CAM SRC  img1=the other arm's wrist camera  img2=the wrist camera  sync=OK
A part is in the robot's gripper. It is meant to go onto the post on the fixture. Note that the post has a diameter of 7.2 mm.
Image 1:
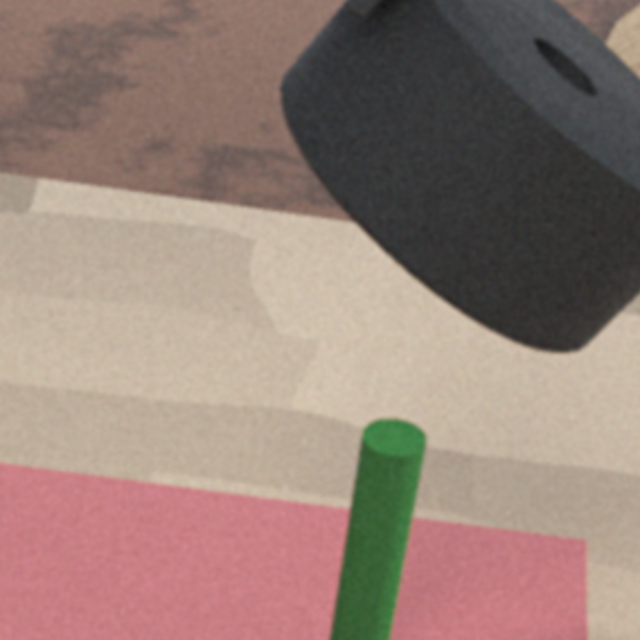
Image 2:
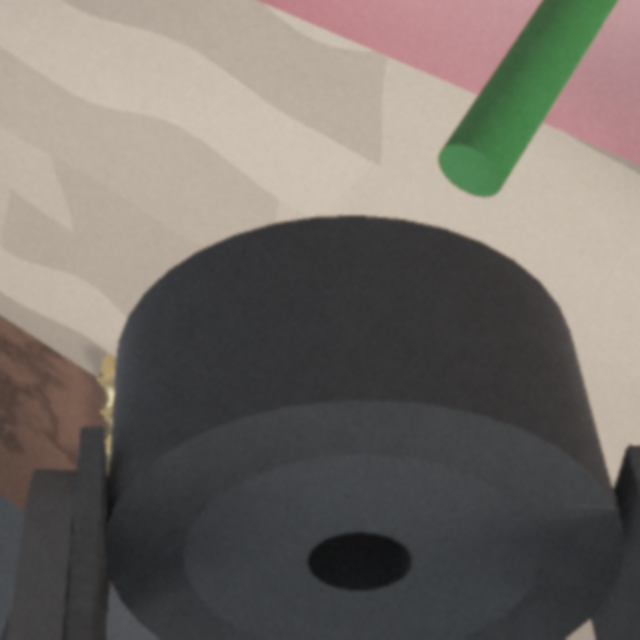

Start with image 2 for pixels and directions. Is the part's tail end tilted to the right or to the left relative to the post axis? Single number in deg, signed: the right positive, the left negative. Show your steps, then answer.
Leading end at (340, 367)
10 mm back along its center line: (349, 462)
If it were straight, that would be at (285, 451)
The difference has a component of 59.7 px to the right
At about 12.13 px/mm, that's 59.7 / 12.13 = 4.9 mm
Its tail end leans asin(4.9 / 10) = 29° that way, so its leading end points to the left
So: 29

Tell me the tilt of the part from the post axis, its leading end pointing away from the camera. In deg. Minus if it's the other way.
16
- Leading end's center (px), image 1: (433, 211)
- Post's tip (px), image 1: (394, 436)
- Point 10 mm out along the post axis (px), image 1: (407, 360)
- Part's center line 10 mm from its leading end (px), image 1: (501, 138)
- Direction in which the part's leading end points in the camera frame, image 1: [-0.56, 0.62, 0.55]
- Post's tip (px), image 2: (469, 171)
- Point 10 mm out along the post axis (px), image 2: (426, 237)
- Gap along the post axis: 27.8 mm
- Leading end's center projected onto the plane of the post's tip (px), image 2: (470, 167)
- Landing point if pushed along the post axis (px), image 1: (394, 433)
